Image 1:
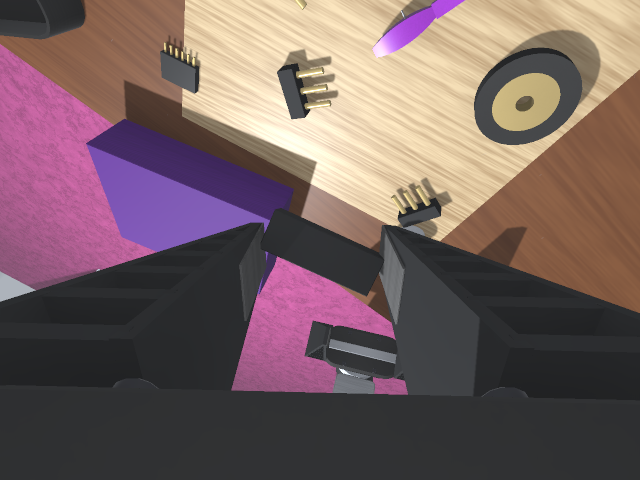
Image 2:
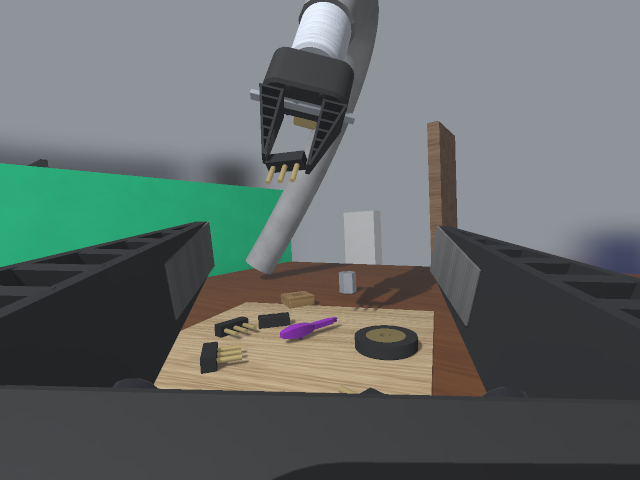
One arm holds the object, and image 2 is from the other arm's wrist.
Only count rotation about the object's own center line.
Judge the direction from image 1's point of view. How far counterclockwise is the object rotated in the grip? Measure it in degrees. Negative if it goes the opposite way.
-23
